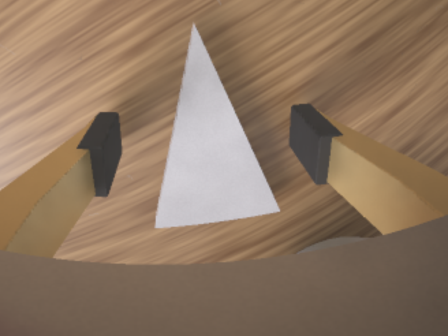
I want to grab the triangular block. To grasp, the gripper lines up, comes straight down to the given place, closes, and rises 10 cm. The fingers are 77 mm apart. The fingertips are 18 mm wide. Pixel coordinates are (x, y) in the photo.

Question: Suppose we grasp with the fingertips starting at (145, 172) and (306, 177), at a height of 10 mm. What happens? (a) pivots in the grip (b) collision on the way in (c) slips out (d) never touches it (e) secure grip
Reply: e
